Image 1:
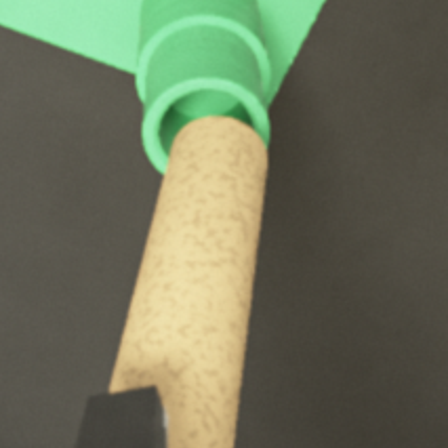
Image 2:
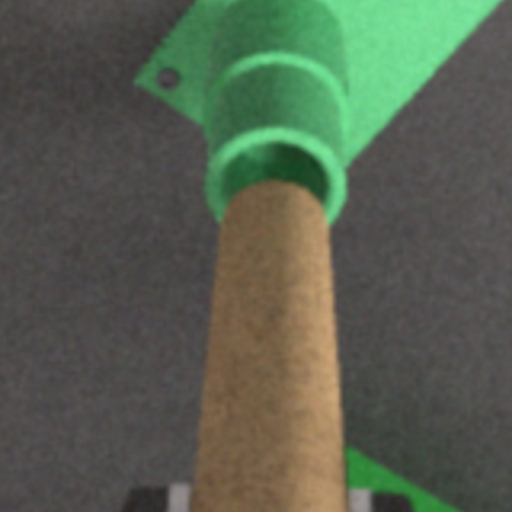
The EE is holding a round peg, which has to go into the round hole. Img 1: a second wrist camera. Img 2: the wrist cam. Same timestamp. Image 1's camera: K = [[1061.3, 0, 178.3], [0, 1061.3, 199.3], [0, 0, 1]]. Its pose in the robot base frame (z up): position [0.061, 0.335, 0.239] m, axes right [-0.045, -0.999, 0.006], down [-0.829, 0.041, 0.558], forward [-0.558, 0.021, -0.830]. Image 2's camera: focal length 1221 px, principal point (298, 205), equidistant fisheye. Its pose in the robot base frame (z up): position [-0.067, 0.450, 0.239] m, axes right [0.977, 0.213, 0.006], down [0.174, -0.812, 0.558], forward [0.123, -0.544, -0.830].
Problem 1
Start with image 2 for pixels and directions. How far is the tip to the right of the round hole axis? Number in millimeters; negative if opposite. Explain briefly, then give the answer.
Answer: Tip at (274, 227), round hole at (275, 190)
Gap along the axis ≈ 8.2 mm
Pushed straight in, it lands at (274, 201)
Its miss has a component of 0.4 px to the left
Scale that way ≈ 5.65 px/mm
Offset = 0.4 / 5.65 = 0.1 mm
Answer: -0.1
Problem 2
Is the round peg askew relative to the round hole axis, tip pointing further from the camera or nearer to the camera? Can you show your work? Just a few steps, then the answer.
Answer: If it were straight, the round peg would be seen about 35° from end-on
It's seen about 27° from end-on
Its back end leans 35 - 27 = 8° nearer to the camera, so its tip points further from the camera
Answer: further
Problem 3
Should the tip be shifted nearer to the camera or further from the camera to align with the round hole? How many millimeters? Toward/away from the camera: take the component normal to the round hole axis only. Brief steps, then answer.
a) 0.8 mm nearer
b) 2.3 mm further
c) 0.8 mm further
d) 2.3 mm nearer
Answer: Image 2: tip at (274, 227), round hole at (275, 190)
Image 1: tip at (219, 155), round hole at (206, 135)
Let g be the gap along the axis, d the offset away from image 2's camera, and s the offset to the right in image 2
s ≈ -0.1 mm
In image 2 it looks 6.4 mm out along the axis: 0.55 g + 0.84 d = 6.4
In image 1 it looks 2.3 mm across the axis (right is positive): 0.99 d - 0.17 s = 2.3
Solving: g = 8.1 mm, d = 2.3 mm
Answer: d
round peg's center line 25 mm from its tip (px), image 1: (204, 235)
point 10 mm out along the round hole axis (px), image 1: (207, 162)
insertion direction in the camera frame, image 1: [-0.01, -0.56, 0.83]
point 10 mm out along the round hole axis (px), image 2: (274, 222)
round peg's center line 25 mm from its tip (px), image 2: (272, 300)
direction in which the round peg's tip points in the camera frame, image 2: [-0.01, -0.43, 0.90]
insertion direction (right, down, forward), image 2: [-0.01, -0.56, 0.83]
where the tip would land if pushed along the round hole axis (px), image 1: (217, 133)
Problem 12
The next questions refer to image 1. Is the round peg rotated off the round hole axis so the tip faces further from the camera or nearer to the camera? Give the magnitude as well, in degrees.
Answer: nearer, 1 deg
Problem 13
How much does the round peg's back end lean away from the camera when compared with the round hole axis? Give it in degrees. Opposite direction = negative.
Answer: +1
